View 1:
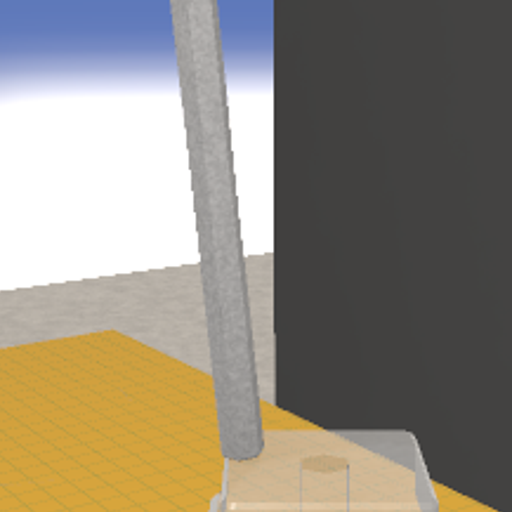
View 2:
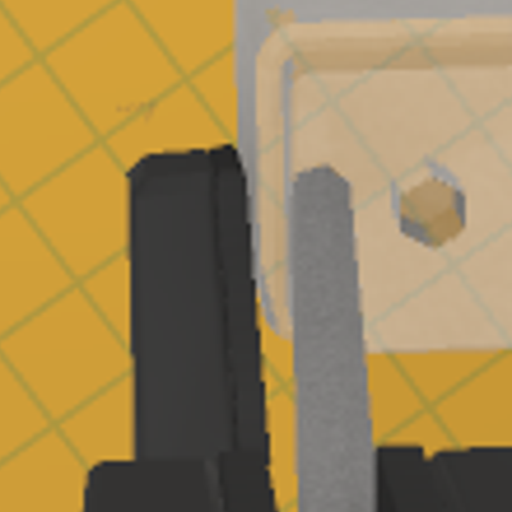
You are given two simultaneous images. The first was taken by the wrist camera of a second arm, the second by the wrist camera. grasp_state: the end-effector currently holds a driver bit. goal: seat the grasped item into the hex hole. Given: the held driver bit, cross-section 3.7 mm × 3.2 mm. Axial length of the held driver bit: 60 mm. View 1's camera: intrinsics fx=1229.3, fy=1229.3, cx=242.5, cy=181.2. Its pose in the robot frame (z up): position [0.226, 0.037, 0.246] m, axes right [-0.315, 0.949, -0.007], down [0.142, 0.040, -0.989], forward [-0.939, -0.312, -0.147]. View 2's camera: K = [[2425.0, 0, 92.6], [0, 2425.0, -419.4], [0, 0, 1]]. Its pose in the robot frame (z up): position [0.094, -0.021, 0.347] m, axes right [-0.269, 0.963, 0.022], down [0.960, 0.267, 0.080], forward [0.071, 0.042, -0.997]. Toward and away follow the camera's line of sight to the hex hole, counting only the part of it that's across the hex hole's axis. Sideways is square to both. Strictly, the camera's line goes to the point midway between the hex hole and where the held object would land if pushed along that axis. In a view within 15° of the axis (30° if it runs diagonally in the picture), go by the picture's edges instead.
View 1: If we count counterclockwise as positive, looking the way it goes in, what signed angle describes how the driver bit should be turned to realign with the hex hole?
12°
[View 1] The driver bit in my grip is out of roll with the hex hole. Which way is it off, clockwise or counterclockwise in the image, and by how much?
Clockwise, by 12°.
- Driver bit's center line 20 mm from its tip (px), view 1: (217, 216)
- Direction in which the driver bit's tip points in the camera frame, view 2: [0.07, -0.13, 0.99]
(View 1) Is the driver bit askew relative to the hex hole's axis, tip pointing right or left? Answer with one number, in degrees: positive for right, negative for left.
5
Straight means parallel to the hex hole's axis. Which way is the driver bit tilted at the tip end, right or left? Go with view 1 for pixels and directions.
Right
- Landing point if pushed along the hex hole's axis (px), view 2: (319, 190)
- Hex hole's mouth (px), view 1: (324, 463)
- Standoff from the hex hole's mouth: 0.3 mm
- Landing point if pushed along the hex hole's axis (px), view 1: (243, 456)
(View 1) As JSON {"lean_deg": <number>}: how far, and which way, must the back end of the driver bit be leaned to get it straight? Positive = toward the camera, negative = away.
{"lean_deg": -4}
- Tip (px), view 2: (320, 192)
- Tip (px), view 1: (243, 453)
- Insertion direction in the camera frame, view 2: [-0.02, -0.06, 1.00]
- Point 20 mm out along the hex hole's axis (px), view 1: (325, 219)
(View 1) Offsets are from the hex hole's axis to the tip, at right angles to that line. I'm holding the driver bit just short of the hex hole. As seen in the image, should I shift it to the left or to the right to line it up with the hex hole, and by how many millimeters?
To the right, 6.6 mm
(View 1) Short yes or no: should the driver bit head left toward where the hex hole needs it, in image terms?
No
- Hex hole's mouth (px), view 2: (433, 213)
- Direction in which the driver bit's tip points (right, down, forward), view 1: [0.10, 0.98, 0.19]
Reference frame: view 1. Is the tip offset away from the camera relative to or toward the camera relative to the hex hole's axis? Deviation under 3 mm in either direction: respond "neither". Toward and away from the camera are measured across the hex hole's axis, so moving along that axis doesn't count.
neither
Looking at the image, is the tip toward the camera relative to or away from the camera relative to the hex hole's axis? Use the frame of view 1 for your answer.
Away
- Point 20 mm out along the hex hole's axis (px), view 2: (496, 342)
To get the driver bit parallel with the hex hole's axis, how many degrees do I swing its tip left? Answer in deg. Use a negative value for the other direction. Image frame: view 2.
6
